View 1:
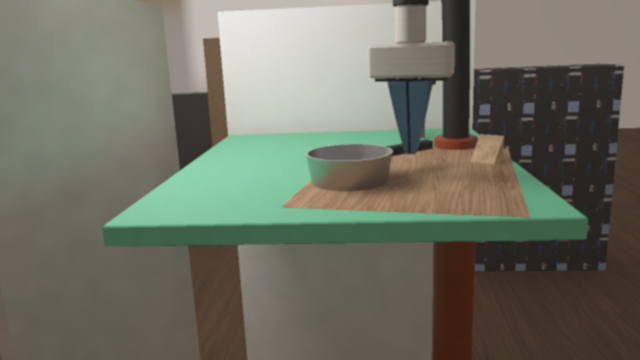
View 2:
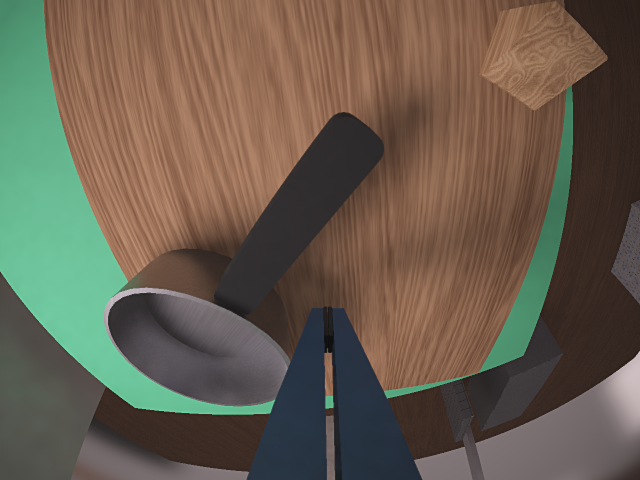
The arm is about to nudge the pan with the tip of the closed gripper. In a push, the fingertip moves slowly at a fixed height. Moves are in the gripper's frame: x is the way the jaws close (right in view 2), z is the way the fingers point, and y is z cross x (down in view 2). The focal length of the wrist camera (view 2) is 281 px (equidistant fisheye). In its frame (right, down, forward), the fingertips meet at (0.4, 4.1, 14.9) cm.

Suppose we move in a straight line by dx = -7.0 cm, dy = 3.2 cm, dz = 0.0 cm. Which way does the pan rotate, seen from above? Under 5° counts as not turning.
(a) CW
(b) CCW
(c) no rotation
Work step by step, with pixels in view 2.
The push goes from (327, 316) to (217, 344).
In view 2, it goes mostly left.
The center of mass is at (207, 324). Projected to the push's height, it's at (199, 348).
The push's line passes through the center of mass.
Pushing left, through the center of mass, slides it with almost no turn.
Answer: c
